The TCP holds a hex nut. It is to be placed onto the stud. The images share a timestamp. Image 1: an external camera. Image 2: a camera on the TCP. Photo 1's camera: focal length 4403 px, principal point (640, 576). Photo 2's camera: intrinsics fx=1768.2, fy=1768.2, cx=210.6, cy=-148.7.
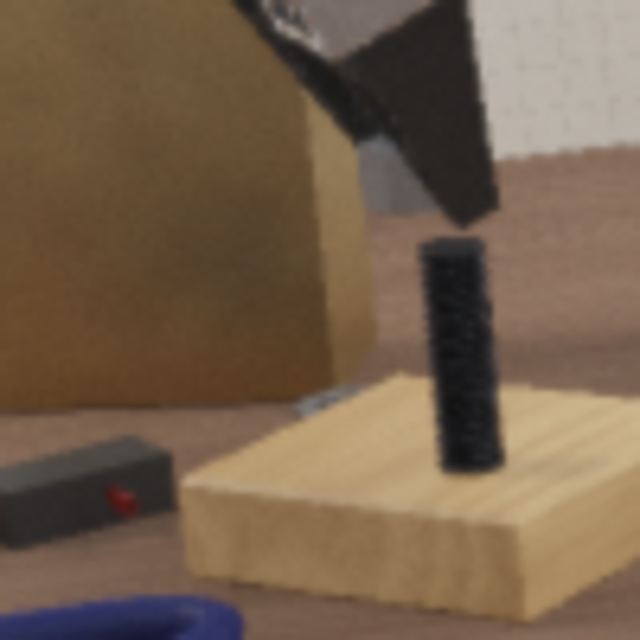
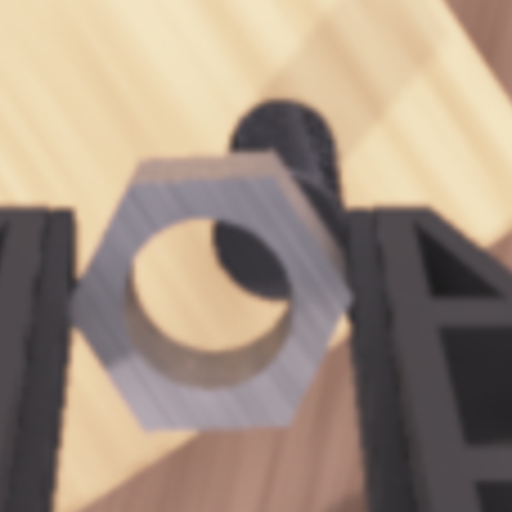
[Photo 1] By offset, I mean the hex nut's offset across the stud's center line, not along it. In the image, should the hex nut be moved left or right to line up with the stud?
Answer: Right
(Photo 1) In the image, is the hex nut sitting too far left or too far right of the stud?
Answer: Left
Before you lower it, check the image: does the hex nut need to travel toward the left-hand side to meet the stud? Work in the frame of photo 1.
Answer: No
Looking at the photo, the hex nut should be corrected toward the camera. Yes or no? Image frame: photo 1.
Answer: Yes
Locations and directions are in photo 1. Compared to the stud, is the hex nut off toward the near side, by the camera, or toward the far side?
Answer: Toward the far side, 3.0 mm.
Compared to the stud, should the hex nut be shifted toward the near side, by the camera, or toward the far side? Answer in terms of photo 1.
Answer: Toward the near side, 3.0 mm.
